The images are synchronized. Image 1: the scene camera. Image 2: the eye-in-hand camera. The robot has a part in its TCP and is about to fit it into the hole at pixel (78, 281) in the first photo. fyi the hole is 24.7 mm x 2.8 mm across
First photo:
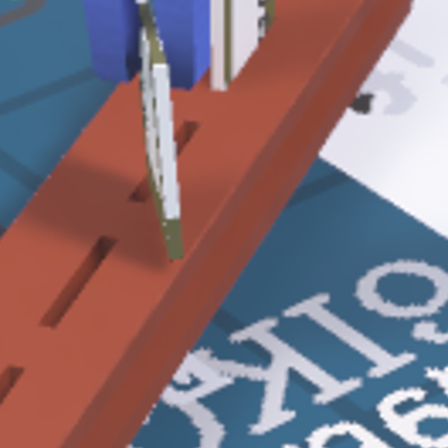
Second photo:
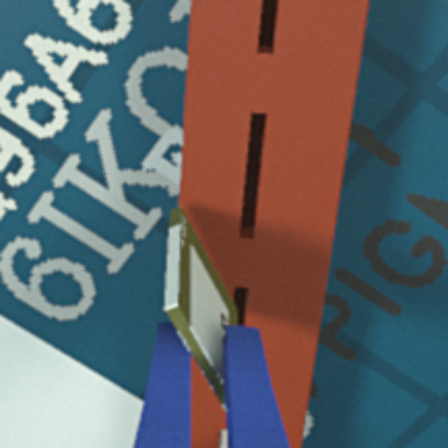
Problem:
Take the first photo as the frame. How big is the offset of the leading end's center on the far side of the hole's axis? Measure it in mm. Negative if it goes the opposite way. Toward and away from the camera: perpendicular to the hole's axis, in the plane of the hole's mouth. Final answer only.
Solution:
12.1
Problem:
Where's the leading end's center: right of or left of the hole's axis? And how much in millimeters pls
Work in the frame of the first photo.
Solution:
Right, 13.2 mm
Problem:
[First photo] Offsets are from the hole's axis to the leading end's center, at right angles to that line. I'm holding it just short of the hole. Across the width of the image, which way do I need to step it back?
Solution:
To the left.
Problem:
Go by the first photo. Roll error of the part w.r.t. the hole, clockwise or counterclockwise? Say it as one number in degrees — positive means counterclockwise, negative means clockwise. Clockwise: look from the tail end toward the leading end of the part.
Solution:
29
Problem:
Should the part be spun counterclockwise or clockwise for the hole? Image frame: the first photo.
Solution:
Clockwise
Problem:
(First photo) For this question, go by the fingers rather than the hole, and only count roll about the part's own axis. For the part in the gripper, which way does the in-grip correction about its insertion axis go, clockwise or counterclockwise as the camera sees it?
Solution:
clockwise
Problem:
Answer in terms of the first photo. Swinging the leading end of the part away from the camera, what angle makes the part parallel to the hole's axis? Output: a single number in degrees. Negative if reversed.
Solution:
2
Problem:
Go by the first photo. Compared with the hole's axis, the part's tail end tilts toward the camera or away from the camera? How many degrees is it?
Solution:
Away, 2°
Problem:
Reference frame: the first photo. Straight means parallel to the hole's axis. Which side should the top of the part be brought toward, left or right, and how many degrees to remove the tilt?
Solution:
Right, 3°
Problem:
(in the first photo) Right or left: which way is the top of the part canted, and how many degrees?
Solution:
Left, 3 degrees
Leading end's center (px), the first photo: x=165, y=218
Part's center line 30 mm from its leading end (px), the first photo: x=149, y=38
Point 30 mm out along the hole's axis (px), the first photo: x=70, y=103
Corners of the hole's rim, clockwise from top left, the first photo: x=101, y=235, x=118, y=239, x=54, y=328, x=36, y=324
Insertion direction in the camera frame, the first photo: [0.06, 0.73, 0.69]
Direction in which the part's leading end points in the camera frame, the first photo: [0.11, 0.74, 0.66]
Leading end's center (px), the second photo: x=204, y=260
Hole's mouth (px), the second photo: x=252, y=178
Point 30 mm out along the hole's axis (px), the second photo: x=253, y=261
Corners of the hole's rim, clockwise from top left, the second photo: x=251, y=112, x=267, y=113, x=254, y=239, x=238, y=238
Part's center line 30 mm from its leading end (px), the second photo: x=206, y=360
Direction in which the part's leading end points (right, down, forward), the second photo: [0.02, -0.42, 0.91]
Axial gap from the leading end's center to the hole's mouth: 2.5 mm
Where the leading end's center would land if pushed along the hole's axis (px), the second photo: x=205, y=253
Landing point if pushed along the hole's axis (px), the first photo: x=165, y=232
